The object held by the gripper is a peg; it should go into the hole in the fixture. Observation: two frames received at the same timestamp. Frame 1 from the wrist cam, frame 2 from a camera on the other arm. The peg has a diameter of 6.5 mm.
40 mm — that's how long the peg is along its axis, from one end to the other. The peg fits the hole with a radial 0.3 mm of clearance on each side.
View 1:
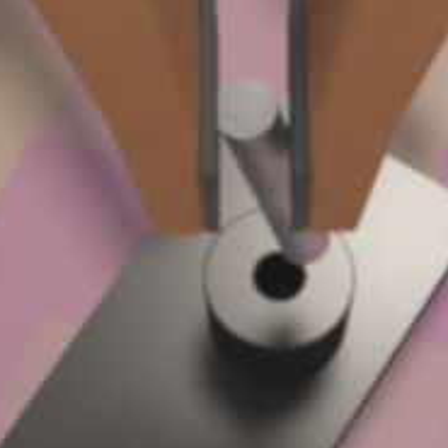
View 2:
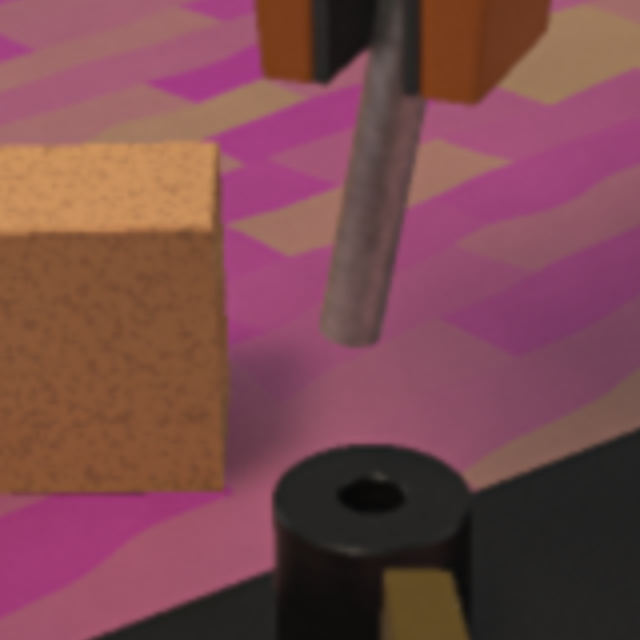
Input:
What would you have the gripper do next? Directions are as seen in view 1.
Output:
Tilt the peg's back end 10° right, pivoting on its leading end. Shift the peg 3.1 mm left and 1.4 mm away from the camera. Then push it straight in.
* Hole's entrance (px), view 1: [279, 276]
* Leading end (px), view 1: [304, 240]
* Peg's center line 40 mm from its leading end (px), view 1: [245, 109]
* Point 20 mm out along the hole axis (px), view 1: [281, 223]
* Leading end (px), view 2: [349, 330]
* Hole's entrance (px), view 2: [371, 494]
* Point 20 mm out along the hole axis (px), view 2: [370, 328]
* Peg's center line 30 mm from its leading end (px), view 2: [399, 67]
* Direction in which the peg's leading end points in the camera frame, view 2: [-0.11, 0.86, 0.49]
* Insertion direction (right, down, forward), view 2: [0.05, 0.90, 0.44]
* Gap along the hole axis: 18.3 mm
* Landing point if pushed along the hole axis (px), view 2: [351, 480]
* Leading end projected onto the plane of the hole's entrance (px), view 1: [301, 287]
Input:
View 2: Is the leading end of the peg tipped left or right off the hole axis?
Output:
Left
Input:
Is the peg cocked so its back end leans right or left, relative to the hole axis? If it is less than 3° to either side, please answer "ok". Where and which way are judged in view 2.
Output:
Right
